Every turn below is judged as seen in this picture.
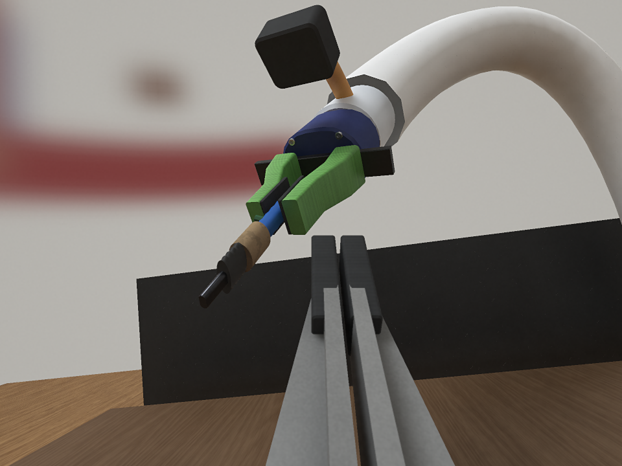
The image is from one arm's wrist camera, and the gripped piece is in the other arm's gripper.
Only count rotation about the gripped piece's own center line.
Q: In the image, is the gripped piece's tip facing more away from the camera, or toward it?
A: Toward
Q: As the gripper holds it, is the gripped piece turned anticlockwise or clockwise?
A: Clockwise
